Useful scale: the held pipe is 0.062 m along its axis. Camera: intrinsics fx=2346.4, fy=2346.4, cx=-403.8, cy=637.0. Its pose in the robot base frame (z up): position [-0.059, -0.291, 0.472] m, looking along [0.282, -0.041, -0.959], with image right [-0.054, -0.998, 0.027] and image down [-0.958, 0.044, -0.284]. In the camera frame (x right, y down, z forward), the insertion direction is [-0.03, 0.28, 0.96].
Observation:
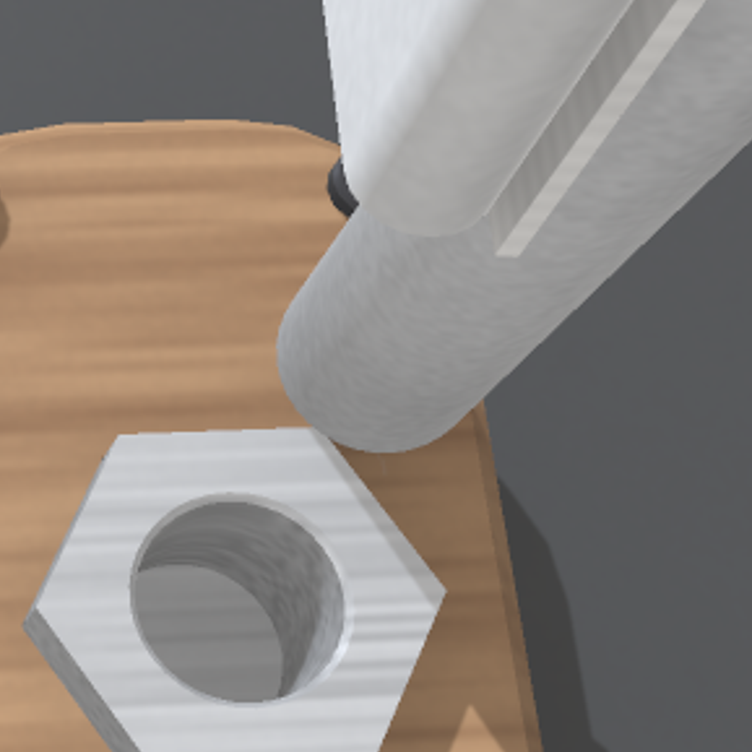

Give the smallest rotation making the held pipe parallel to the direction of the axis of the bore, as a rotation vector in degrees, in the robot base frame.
[4, 4, 0]
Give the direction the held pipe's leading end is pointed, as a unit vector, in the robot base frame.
[0.07, -0.07, -0.99]
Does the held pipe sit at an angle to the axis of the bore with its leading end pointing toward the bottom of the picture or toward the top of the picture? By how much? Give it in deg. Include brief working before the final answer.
Leading end at (378, 356)
10 mm back along its center line: (434, 290)
If it were straight, that would be at (447, 276)
The difference has a component of 13.2 px toward the bottom of the picture
At about 18.36 px/mm, that's 13.2 / 18.36 = 0.7 mm
Its rear end leans asin(0.7 / 10) = 4° that way, so its leading end points toward the top of the picture
Answer: Up, 4 degrees
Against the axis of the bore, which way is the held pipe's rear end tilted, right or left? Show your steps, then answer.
Leading end at (378, 356)
10 mm back along its center line: (434, 290)
If it were straight, that would be at (447, 276)
The difference has a component of 13.9 px left
At about 19.72 px/mm, that's 13.9 / 19.72 = 0.7 mm
Its rear end leans asin(0.7 / 10) = 4° that way, so its leading end points right
Answer: Left
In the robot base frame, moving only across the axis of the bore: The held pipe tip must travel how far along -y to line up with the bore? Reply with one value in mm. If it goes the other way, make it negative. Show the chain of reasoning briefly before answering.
Move right ≈ -8.3 mm, along [-0.05, -1.00, 0.00]
Move toward the bottom of the picture ≈ 13.7 mm, along [-1.00, 0.05, 0.00]
y: -8.3 × -1.0 + 13.7 × 0.05 = 9.0 mm
Answer: -9.0
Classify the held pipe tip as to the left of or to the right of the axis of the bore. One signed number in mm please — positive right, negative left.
8.3
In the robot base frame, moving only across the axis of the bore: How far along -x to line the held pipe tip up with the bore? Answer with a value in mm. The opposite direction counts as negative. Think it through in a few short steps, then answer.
Move right ≈ -8.3 mm, along [-0.05, -1.00, 0.00]
Move toward the bottom of the picture ≈ 13.7 mm, along [-1.00, 0.05, 0.00]
x: -8.3 × -0.05 + 13.7 × -1.0 = -13.3 mm
Answer: 13.3
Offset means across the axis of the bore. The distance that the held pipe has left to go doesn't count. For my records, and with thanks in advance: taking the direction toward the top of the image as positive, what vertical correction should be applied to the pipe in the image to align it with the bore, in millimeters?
-13.7 mm
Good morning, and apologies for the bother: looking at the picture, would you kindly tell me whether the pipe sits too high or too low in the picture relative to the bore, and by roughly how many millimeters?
Too high, by 13.7 mm
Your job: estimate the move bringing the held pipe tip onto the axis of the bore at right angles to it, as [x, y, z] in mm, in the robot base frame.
[-13.2, 9.1, 0.0]
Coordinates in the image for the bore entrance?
(242, 598)
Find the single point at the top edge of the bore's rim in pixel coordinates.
(233, 499)
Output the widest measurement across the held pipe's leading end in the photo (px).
206 px
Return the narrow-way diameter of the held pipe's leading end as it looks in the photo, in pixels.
188 px
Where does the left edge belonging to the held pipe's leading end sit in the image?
(276, 357)
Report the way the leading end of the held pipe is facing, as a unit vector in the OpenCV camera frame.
[0.04, 0.21, 0.98]
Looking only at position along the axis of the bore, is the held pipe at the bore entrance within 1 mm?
Yes
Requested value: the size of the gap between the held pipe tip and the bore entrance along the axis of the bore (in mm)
0.7 mm
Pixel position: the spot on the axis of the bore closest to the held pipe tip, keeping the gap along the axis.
(245, 594)
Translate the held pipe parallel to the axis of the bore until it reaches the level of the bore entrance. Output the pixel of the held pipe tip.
(374, 361)
